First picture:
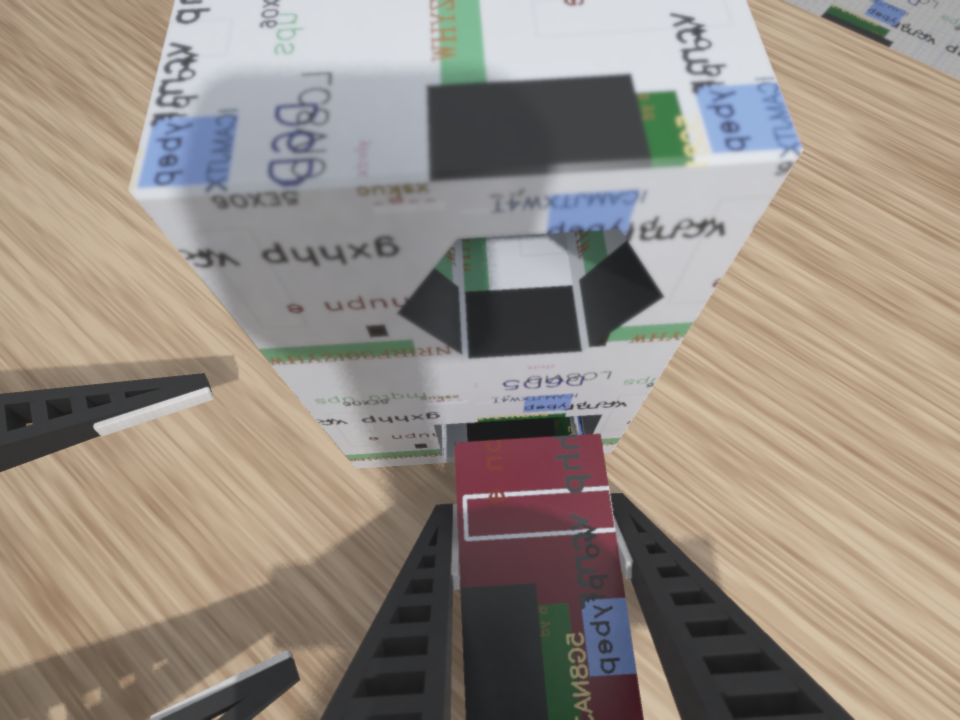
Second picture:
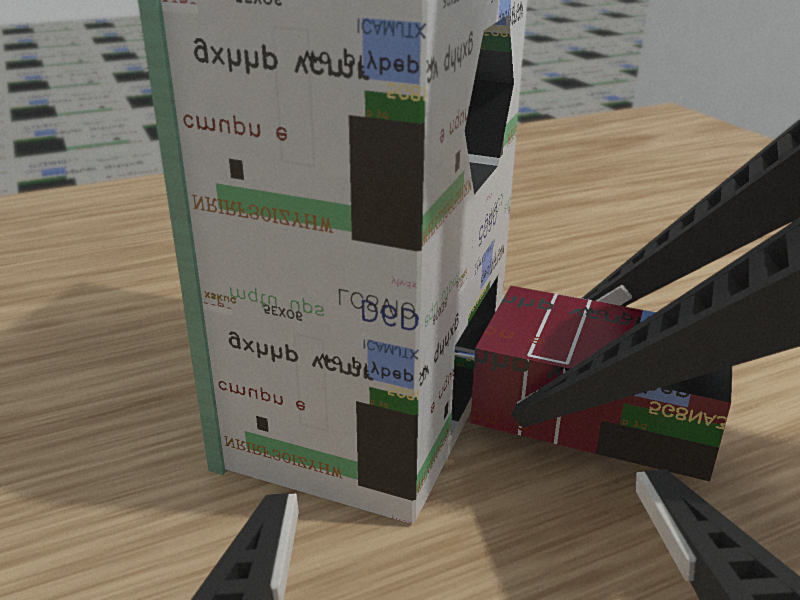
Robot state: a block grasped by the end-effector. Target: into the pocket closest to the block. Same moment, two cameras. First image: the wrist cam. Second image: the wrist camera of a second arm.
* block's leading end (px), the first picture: [525, 451]
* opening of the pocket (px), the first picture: [516, 437]
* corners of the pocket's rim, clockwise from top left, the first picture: [433, 424], [602, 414], [585, 448], [442, 457]
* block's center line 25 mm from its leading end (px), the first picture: [534, 545]
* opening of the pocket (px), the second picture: [475, 352]
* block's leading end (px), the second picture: [491, 351]
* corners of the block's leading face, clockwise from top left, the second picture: [510, 285], [504, 354], [470, 423], [475, 348]
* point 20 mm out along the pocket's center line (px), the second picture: [542, 366]
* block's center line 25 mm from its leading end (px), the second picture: [576, 369]
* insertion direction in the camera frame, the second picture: [-0.93, -0.19, 0.31]
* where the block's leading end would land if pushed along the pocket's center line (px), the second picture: [477, 348]
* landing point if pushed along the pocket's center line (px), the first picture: [523, 437]
